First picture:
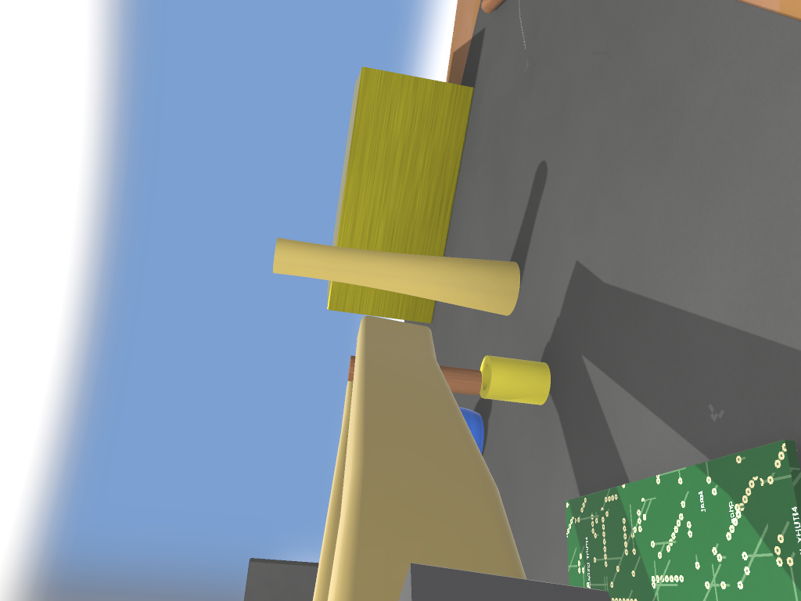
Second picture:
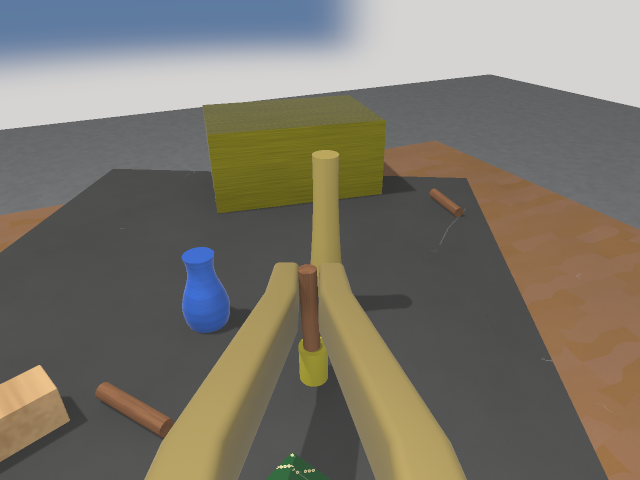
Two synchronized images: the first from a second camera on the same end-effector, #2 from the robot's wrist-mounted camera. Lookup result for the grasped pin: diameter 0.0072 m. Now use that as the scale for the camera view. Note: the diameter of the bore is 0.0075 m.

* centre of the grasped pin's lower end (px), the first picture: (478, 382)
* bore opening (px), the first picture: (485, 376)
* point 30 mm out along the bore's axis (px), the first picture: (383, 364)
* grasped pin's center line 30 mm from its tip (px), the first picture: (375, 371)
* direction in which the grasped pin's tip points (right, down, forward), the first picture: [0.99, 0.12, 0.11]
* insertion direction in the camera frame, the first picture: [0.98, 0.13, 0.15]
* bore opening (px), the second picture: (313, 345)
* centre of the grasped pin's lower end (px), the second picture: (311, 345)
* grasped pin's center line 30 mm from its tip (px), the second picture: (308, 285)
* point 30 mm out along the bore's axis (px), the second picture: (311, 287)
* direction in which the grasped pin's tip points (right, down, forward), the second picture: [0.04, 0.88, 0.47]
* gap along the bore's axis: 2.3 mm
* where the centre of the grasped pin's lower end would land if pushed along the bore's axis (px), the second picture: (312, 350)
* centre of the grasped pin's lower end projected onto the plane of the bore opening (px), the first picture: (486, 383)

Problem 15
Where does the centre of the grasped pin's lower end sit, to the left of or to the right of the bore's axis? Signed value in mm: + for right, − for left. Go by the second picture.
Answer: -0.6

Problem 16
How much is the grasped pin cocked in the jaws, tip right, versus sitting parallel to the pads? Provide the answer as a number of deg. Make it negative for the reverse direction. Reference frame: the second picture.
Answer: 3

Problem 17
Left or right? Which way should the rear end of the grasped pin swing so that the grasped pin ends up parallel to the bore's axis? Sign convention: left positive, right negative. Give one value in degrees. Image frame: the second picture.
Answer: -2

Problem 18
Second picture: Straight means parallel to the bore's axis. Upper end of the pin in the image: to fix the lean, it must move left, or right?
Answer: right

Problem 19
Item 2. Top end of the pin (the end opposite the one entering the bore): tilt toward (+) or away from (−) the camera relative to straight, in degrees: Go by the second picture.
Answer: -2°

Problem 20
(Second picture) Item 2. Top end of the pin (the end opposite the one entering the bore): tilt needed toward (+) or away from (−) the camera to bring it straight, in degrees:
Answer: 2°

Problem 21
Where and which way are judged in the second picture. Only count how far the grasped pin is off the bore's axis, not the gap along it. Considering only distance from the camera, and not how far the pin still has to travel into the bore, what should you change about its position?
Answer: Move it farther from the camera
